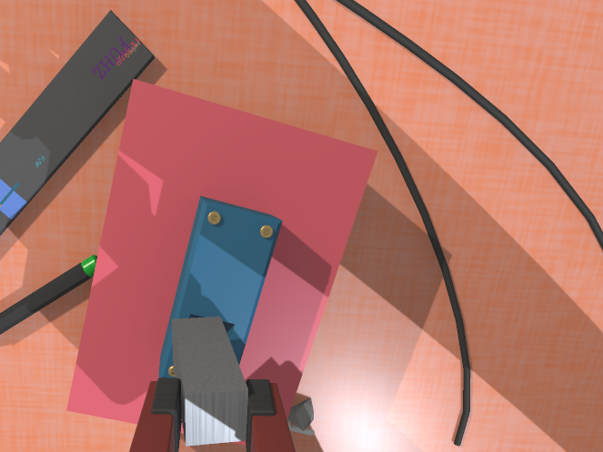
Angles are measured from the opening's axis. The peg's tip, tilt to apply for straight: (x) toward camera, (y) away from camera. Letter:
y
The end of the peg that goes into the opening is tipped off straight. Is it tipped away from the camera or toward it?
toward
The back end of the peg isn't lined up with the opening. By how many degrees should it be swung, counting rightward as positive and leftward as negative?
-3°
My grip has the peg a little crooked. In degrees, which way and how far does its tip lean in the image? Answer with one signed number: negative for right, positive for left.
3°
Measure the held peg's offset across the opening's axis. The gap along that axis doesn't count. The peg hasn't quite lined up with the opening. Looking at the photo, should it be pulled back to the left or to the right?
It should be pulled back to the right.
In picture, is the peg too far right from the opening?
No
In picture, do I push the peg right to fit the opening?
Yes
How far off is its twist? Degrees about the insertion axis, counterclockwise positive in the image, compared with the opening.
+15
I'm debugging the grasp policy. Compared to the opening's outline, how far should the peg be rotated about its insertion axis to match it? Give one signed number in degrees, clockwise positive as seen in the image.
15°
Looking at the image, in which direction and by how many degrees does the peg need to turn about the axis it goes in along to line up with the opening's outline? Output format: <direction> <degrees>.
clockwise 15
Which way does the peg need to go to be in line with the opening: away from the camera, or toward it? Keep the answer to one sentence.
It needs to go away from the camera.
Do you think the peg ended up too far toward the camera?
Yes
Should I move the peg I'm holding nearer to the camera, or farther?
I should move it farther.
